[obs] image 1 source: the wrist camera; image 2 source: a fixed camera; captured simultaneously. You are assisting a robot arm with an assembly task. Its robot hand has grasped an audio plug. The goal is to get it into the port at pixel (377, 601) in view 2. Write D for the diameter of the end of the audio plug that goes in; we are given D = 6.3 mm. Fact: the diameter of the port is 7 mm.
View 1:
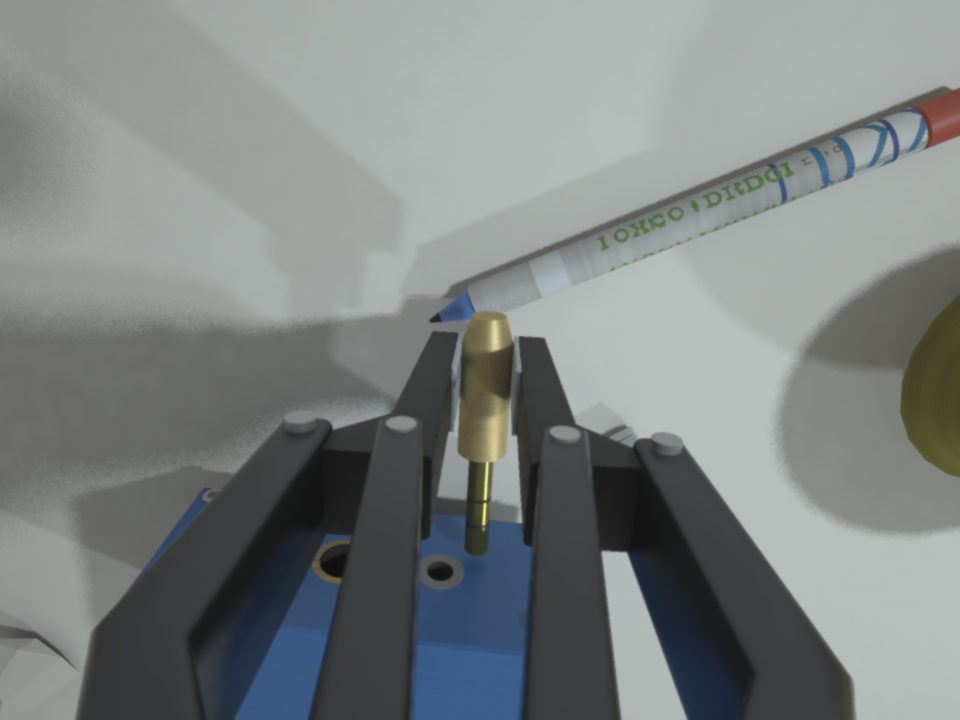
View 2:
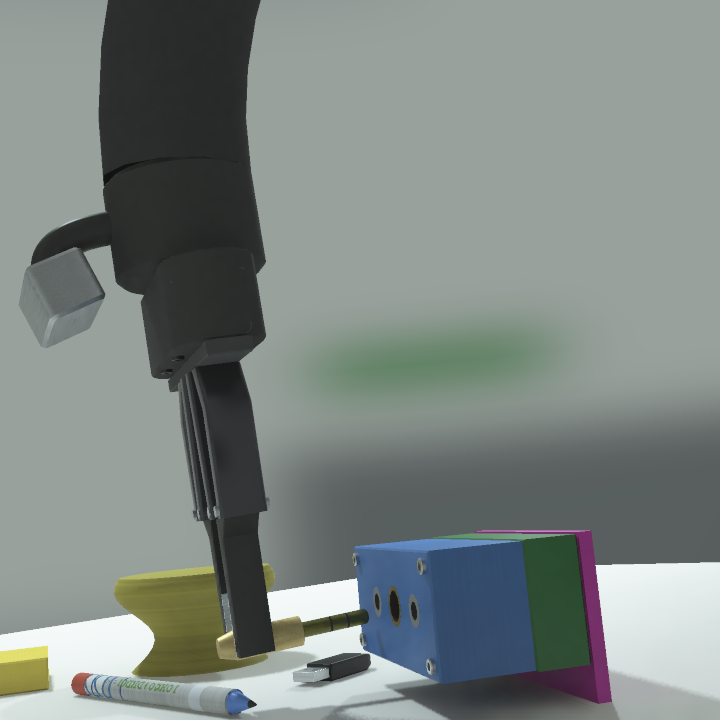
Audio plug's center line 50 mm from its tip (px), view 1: [486, 375]
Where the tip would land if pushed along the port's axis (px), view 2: [373, 614]
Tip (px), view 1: [475, 550]
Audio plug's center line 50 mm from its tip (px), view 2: [253, 640]
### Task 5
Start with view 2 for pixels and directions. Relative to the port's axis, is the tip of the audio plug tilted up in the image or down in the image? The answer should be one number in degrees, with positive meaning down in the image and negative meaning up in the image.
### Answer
-5
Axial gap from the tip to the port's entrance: 3 mm
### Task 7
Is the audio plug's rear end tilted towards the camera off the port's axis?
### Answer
Yes
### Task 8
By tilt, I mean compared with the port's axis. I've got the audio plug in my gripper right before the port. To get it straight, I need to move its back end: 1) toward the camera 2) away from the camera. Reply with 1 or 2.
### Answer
2
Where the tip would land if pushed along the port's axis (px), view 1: [474, 558]
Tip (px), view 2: [367, 615]
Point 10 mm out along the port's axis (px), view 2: [354, 604]
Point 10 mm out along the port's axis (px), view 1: [443, 541]
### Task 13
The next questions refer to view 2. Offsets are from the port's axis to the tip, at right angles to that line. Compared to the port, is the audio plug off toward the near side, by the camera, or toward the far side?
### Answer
Toward the far side, 9 mm.
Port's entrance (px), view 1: [440, 571]
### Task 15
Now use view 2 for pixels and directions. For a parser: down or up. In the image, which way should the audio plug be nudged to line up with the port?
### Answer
up
